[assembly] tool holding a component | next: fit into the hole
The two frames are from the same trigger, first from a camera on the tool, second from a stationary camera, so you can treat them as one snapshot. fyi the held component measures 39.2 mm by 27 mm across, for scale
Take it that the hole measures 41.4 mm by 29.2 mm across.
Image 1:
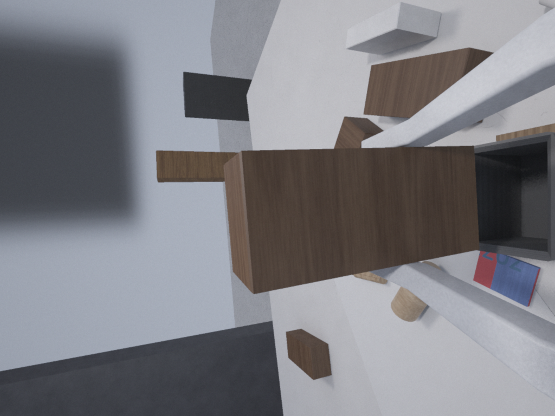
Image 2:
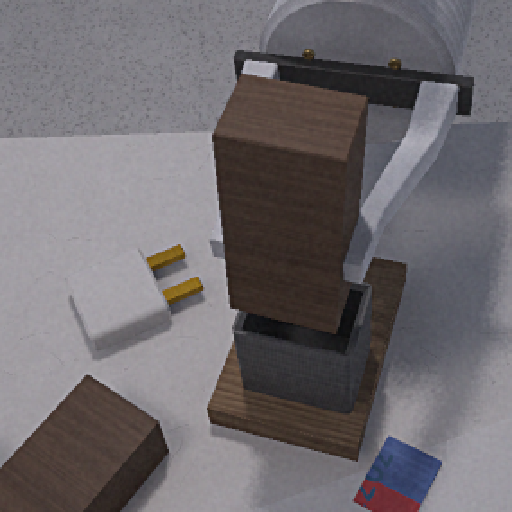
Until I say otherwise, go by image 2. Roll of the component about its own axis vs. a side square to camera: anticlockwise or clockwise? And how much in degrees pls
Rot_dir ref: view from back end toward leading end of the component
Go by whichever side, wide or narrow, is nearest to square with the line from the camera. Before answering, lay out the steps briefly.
Across its leading end, its midline runs from [243, 280] to [343, 304]
Square to the camera, that would run from [240, 292] to [345, 291]
So it's rolled about 16° clockwise
=> clockwise, 16 degrees
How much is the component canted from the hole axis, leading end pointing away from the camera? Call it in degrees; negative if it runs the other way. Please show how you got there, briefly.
If it were straight, the component would be seen about 35° from end-on
It's seen about 34° from end-on
Its back end leans 35 - 34 = 1° nearer to the camera, so its leading end points further from the camera
=> 1
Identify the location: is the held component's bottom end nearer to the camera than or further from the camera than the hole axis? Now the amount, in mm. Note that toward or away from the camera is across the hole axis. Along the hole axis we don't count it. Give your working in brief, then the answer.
Image 2: leading end at [292, 291], hole at [302, 307]
Image 1: leading end at [445, 198], hole at [502, 197]
Let g be the gap along the axis, d the offset away from image 2's camera, and s the offset to the right in image 2
s ≈ -3.2 mm
In image 2 it looks 6.0 mm out along the axis: 0.56 g + 0.83 d + 0.01 s = 6.0
In image 1 it looks 18.6 mm out along the axis: 0.53 g - 0.8 d - 0.27 s = 18.6
Solving: g = 22.0 mm, d = -7.6 mm
=> nearer, 7.6 mm
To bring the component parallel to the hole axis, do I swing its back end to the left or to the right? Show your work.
Leading end at [292, 291]
50 mm back along its center line: [292, 203]
If it were straight, that would be at [285, 201]
The difference has a component of 7.0 px to the right
At about 3.11 px/mm, that's 7.0 / 3.11 = 2.3 mm
Its back end leans asin(2.3 / 50) = 3° that way, so its leading end points to the left
=> left
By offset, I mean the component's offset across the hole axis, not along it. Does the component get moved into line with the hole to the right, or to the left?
right
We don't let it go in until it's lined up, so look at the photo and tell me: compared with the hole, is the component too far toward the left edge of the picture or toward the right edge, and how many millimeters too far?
Toward the left edge, 3.2 mm
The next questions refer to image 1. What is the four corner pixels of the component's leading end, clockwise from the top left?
[418, 158], [473, 147], [478, 247], [423, 240]
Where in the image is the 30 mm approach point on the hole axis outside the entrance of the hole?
[449, 200]
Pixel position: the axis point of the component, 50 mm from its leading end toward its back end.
[343, 209]
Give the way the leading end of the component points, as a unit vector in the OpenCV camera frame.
[0.94, -0.09, 0.34]
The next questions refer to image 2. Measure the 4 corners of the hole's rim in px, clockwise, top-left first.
[263, 267], [363, 289], [345, 350], [240, 326]
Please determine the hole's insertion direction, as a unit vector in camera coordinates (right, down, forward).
[0.08, 0.63, 0.77]
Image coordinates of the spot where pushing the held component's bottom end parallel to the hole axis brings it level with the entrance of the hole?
[295, 324]
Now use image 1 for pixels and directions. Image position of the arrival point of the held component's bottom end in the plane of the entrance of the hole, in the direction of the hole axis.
[482, 197]
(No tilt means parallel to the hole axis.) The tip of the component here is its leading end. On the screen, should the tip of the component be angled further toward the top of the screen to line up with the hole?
No
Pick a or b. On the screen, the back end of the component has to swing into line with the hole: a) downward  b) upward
b
